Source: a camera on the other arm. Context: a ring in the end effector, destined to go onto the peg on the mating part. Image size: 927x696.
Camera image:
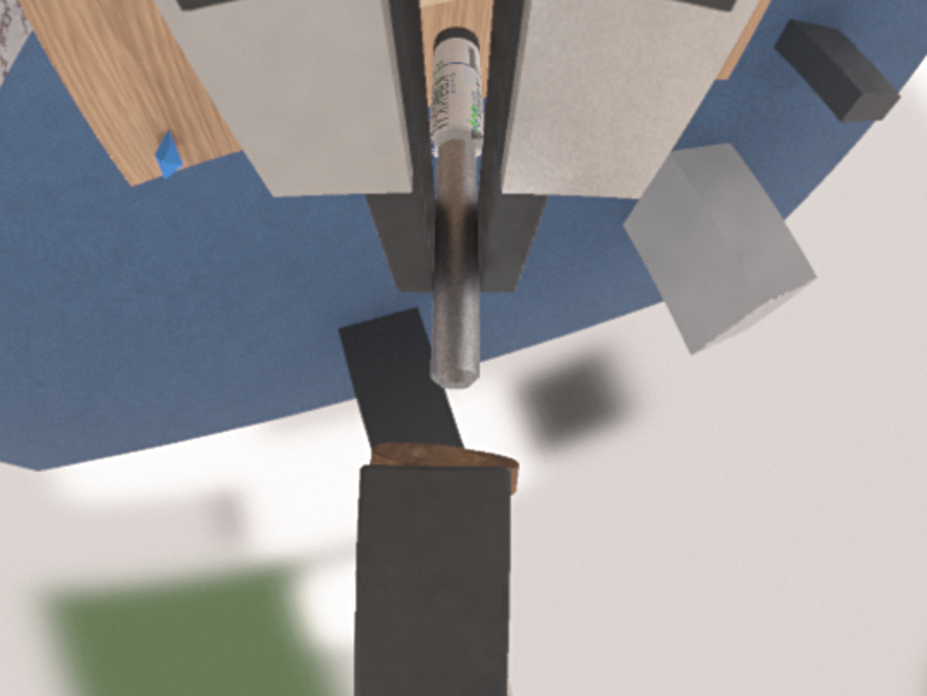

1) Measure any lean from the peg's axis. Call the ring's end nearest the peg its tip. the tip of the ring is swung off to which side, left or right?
right

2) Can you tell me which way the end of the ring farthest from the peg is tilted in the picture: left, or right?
Left

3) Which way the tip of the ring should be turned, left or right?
It should be turned to the left.

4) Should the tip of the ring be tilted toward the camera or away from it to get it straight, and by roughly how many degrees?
Away from the camera, 14°

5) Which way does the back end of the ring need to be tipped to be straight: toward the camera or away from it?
The back end needs to be tipped toward the camera.

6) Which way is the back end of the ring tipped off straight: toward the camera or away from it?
The back end is tipped away from the camera.

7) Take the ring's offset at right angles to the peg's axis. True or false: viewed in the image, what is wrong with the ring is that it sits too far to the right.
False

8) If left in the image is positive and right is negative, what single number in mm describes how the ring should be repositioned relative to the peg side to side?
-1.7 mm

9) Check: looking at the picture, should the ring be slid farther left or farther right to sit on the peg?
Farther right

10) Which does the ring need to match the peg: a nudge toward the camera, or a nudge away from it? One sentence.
It needs a nudge away from the camera.

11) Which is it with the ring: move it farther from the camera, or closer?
Move it farther from the camera, 3.4 mm.
